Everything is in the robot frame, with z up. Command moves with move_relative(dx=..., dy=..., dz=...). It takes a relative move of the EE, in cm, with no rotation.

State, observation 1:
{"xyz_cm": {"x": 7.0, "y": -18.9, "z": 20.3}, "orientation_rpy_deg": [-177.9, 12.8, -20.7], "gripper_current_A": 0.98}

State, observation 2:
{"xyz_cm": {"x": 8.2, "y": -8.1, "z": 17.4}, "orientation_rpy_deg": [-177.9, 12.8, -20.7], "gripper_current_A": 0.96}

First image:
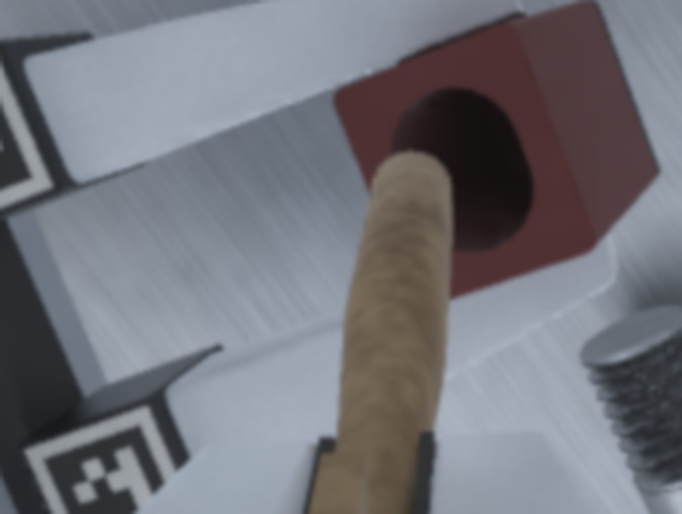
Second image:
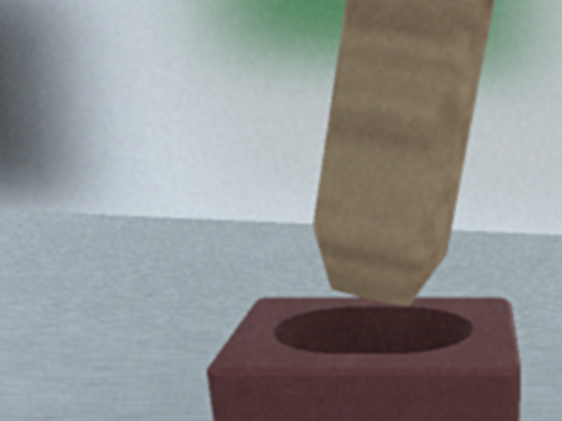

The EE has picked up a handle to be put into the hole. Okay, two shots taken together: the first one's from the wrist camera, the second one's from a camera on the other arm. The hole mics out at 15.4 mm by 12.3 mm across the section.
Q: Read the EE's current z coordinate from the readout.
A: 17.4 cm

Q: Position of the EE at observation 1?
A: {"x": 7.0, "y": -18.9, "z": 20.3}

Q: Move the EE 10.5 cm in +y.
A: move_relative(dx=0.0, dy=10.5, dz=0.0)
